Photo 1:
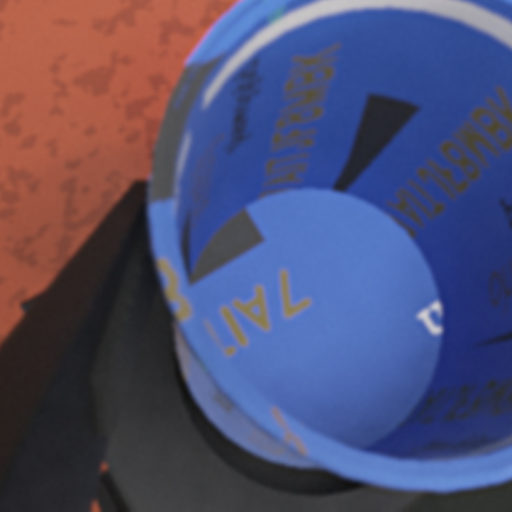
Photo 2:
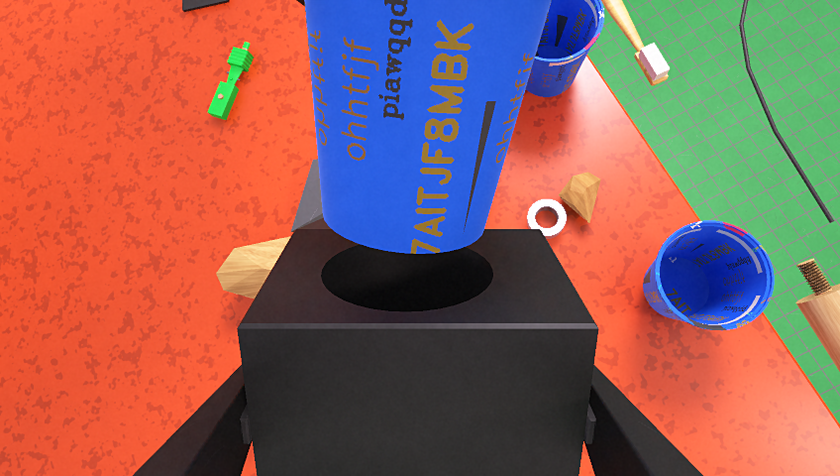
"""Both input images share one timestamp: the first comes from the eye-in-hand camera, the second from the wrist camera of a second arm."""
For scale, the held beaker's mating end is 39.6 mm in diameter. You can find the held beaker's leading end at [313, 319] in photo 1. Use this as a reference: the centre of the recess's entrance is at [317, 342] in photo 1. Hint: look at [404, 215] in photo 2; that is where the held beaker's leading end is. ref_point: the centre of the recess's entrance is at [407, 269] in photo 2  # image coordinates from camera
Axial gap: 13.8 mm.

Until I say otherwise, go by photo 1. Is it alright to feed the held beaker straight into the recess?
Not yet. Tilt the held beaker's back end 7° left, pivoting on its tip. Shift the held beaker 1.3 mm right. Then slide it straight in.

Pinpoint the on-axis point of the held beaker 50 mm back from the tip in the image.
[393, 230]

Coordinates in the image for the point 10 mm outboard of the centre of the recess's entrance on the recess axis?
[320, 329]

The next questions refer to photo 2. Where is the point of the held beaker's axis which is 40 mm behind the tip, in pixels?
[421, 46]

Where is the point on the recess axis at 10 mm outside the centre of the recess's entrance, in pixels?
[407, 232]

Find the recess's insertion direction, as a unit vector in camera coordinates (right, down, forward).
[0.00, 0.93, 0.36]

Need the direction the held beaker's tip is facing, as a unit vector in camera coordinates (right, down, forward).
[-0.10, 0.90, 0.42]

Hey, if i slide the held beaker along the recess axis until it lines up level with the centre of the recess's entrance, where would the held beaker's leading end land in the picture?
[404, 267]

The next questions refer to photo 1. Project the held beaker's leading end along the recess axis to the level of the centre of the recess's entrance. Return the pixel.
[308, 337]

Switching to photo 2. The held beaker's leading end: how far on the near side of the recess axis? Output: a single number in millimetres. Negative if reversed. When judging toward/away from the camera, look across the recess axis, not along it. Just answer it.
-1.4

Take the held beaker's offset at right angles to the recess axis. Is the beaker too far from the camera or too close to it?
Too far from the camera, by 1.4 mm.

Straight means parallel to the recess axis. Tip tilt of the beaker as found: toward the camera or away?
As found, the tip is tilted 4° away from the camera.

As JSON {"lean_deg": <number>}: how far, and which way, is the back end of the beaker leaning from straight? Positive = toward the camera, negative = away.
{"lean_deg": 4}
